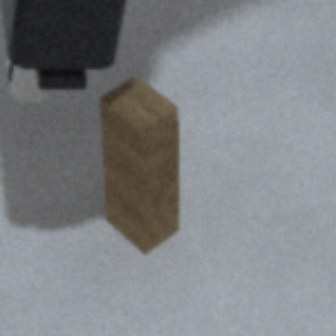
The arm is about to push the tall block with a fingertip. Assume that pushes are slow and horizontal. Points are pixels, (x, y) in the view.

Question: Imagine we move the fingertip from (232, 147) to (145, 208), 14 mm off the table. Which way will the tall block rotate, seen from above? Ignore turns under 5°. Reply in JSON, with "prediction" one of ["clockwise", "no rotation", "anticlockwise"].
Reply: {"prediction": "clockwise"}
